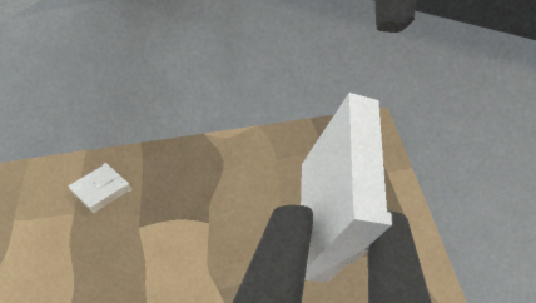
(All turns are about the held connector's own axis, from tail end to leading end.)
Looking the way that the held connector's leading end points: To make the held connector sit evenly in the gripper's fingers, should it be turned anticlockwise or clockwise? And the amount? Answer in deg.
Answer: anticlockwise, 21°
